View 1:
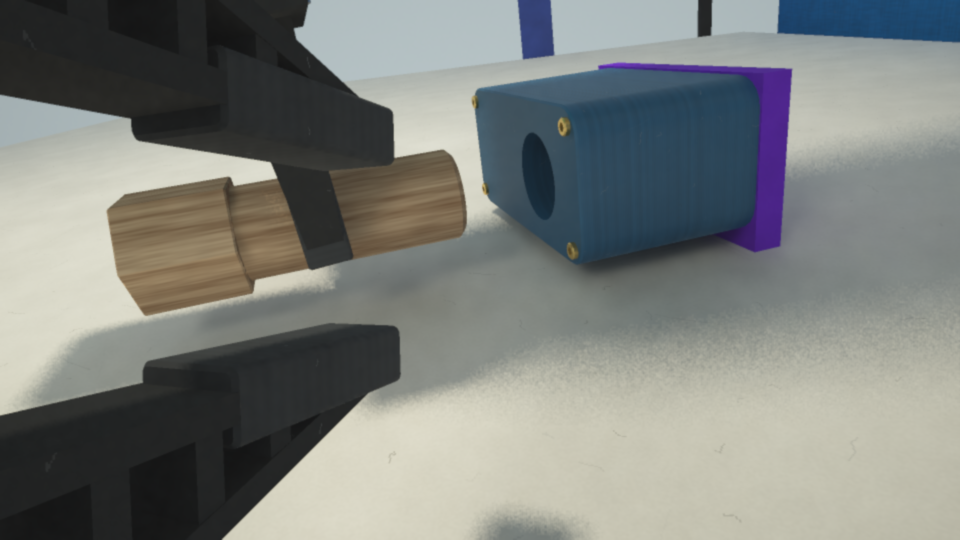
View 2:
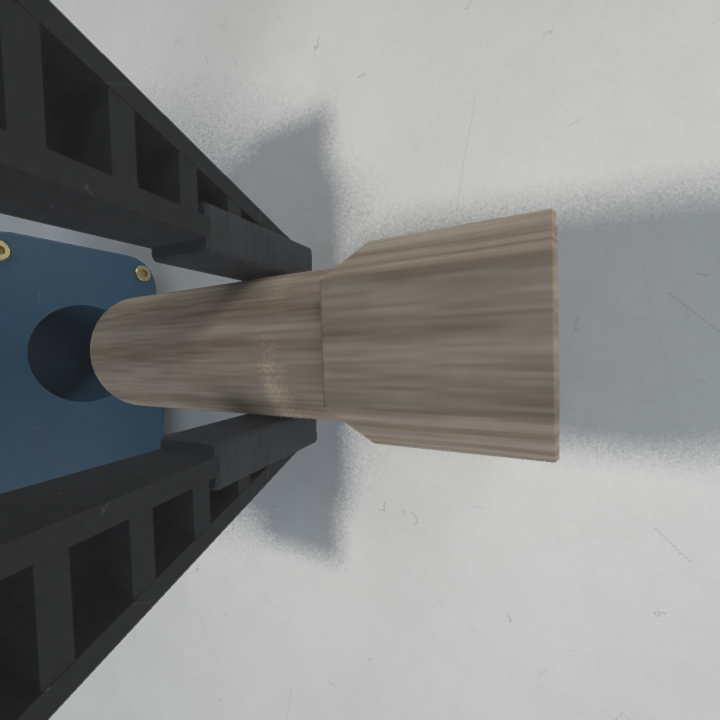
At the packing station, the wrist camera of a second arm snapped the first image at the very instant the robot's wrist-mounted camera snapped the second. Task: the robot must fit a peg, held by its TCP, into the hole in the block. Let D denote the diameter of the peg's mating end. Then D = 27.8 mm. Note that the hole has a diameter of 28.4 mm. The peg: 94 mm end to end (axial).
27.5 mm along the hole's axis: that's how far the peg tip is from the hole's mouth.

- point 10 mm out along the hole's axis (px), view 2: (107, 352)
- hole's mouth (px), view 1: (537, 176)
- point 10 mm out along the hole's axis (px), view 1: (508, 182)
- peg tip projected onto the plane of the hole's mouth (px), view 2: (88, 353)
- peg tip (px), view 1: (455, 192)
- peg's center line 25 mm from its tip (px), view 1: (377, 208)
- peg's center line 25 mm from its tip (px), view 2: (213, 349)
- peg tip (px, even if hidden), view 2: (145, 351)
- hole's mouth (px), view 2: (88, 353)
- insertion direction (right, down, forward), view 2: [-0.88, 0.01, 0.47]
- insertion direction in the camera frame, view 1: [0.96, -0.21, 0.21]
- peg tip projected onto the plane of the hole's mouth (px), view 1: (537, 177)
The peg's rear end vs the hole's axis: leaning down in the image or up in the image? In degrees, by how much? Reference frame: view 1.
0 degrees
